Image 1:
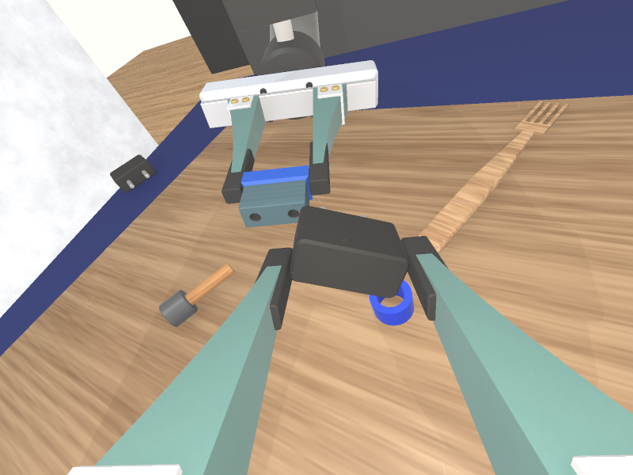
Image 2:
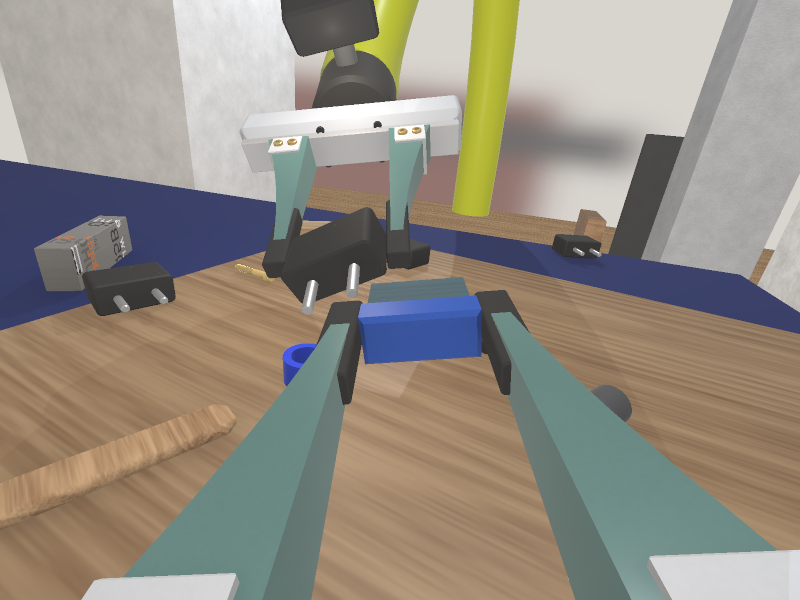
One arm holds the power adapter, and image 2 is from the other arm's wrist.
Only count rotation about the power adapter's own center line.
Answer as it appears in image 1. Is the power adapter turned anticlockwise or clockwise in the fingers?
Clockwise
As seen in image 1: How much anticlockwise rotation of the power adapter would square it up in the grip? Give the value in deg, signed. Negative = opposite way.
19
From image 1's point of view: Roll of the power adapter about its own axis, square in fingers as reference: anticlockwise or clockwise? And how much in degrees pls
19° clockwise
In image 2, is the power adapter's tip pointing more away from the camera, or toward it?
Toward
